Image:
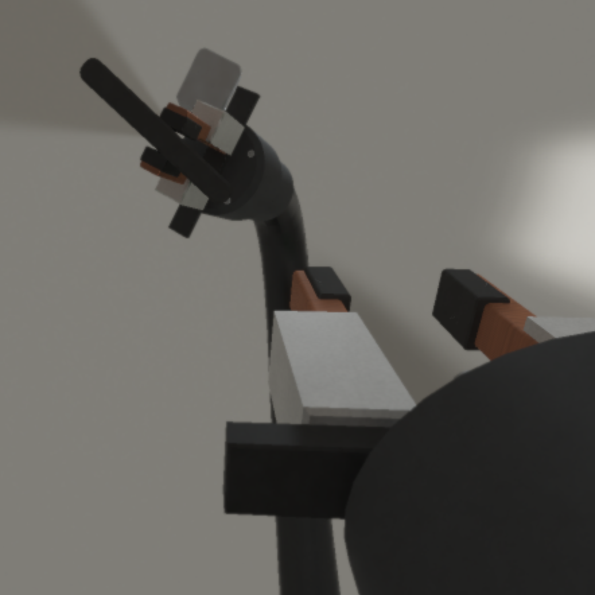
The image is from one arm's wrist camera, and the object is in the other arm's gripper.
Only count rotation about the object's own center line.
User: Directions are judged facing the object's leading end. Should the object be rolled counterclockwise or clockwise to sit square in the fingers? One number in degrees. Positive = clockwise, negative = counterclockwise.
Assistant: -17
